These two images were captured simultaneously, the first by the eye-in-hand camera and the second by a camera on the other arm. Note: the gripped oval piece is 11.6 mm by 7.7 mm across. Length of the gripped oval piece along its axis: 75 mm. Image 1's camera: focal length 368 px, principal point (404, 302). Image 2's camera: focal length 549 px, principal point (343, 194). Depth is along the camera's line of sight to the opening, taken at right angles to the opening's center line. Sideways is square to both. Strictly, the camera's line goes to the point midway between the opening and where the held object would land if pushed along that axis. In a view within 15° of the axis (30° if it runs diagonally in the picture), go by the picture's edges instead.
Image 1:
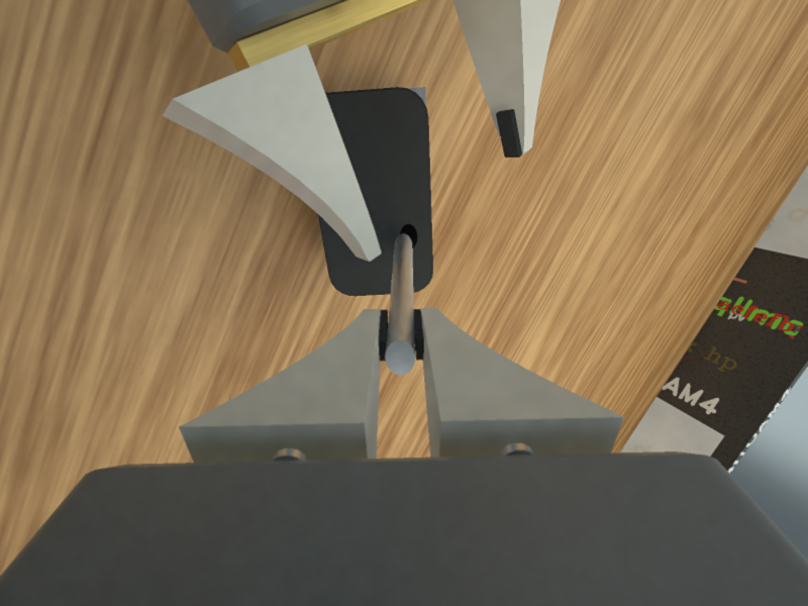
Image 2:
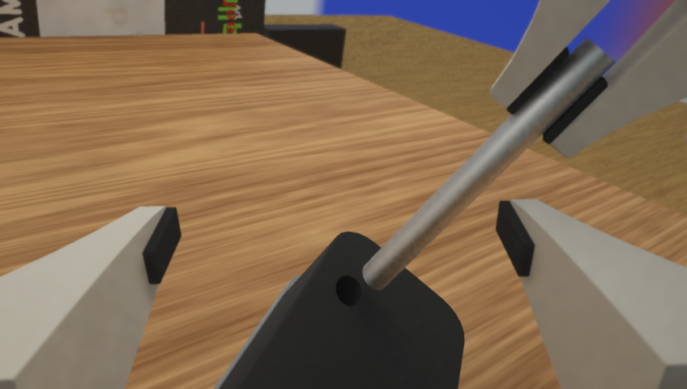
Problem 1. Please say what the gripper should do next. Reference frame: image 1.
Tilt the gripped oval piece's back end 3° to the near side, pivoting on its tip. Twist it 3° counterclockwise, as seen from its back end. Move the gripped oval piece 2 mm right and 2 mm to the near side. Then push it straight in.
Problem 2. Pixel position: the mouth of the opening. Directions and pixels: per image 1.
(408, 236)
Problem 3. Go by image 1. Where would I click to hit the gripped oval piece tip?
(403, 246)
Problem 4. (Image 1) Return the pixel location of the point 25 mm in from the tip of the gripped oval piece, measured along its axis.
(402, 272)
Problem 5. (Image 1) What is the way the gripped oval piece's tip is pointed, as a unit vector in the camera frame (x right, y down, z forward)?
[0.01, -0.52, 0.86]
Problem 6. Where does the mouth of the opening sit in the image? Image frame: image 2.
(348, 290)
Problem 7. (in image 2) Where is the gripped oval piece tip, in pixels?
(375, 275)
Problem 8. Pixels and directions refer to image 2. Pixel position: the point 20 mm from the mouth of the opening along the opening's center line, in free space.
(395, 244)
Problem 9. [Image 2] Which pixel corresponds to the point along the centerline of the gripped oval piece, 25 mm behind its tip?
(437, 212)
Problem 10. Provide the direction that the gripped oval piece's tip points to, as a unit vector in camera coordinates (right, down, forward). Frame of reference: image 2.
[-0.59, 0.68, 0.44]
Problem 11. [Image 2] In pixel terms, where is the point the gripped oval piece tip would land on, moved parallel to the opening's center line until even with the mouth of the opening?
(357, 292)
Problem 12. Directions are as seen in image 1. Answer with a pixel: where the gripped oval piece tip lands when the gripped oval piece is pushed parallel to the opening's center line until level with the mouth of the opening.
(403, 240)
